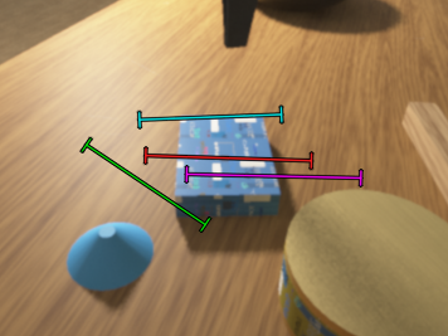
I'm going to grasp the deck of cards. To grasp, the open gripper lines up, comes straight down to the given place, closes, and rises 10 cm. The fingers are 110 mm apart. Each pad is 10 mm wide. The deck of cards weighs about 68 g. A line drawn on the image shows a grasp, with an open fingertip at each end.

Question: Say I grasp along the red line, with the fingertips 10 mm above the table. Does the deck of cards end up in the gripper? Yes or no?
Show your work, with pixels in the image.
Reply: Open fingertips: [145, 155] and [311, 160]
Way in: clear.
The fingers overlap it by 7 mm from their tips.
Width at the pads: 60 mm
Once gripped, the pads press on it head-on.
Weight: about 68 g
Center of mass: [224, 160], 1 mm horizontally from the middle of where it's gripped
The pads can hold that.
Answer: Yes
